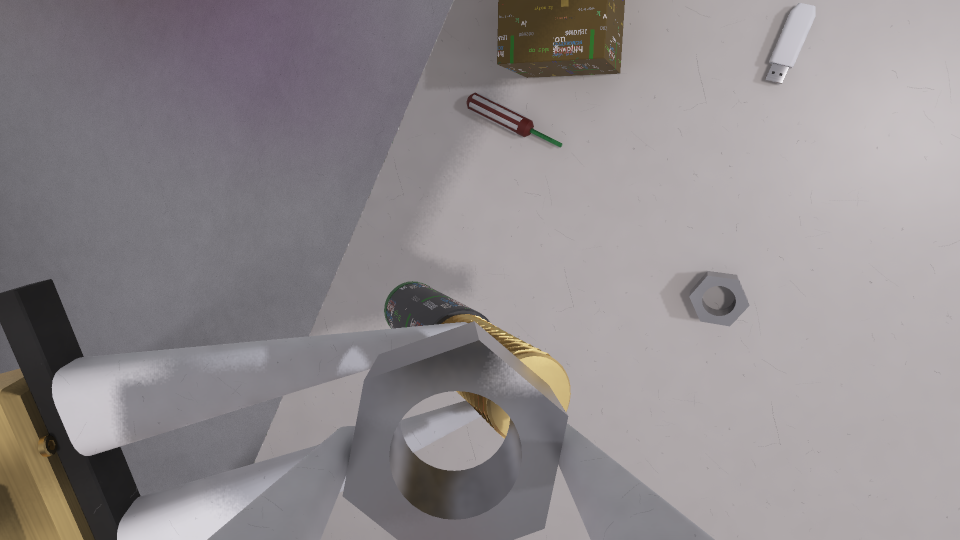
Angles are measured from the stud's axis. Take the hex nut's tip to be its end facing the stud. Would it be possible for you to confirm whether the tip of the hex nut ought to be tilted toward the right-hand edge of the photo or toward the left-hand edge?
It ought to be tilted toward the left-hand edge.
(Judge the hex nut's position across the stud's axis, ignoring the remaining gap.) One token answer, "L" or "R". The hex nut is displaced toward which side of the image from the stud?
L
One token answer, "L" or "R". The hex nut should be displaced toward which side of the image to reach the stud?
R
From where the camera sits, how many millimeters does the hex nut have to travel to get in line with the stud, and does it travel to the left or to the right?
22 mm, to the right
